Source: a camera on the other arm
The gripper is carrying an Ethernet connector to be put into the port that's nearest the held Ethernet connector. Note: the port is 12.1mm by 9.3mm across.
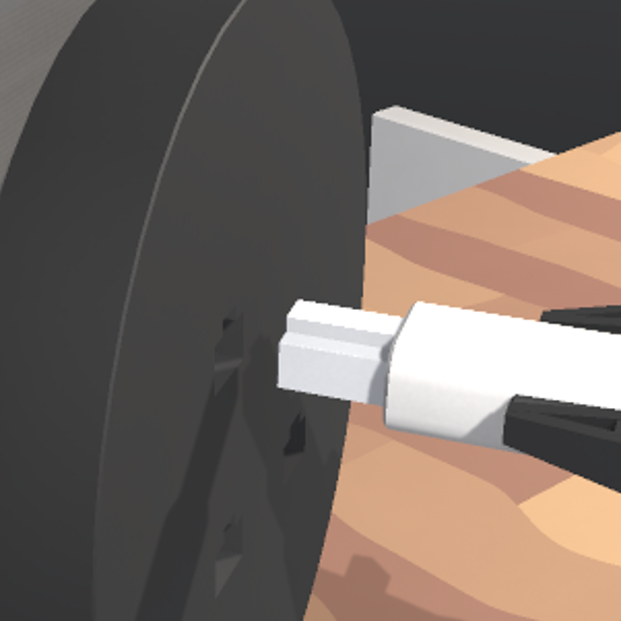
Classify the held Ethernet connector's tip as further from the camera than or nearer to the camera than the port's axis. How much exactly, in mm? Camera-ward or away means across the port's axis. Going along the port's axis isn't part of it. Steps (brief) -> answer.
Tip at [289, 344], port at [229, 352]
Gap along the axis ≈ 6.8 mm
Pushed straight in, it lands at [240, 337]
Its miss has a component of 9.1 px further from the camera
Scale that way ≈ 2.14 px/mm
Offset = 9.1 / 2.14 = 4.3 mm
So: Further, 4.3 mm

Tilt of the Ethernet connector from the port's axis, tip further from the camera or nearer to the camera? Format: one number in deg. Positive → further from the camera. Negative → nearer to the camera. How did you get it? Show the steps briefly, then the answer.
If it were straight, the Ethernet connector would be seen about 75° from end-on
It's seen about 76° from end-on
Its rear end leans 76 - 75 = 1° further from the camera, so its tip points nearer to the camera
So: -1

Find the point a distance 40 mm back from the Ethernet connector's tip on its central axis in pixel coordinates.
[588, 397]

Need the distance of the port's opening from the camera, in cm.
20.7 cm

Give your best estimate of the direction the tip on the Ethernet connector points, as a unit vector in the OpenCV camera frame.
[-0.96, -0.20, 0.21]

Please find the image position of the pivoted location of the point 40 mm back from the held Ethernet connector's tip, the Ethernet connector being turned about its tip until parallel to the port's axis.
[589, 389]

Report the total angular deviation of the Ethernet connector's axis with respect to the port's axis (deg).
2°
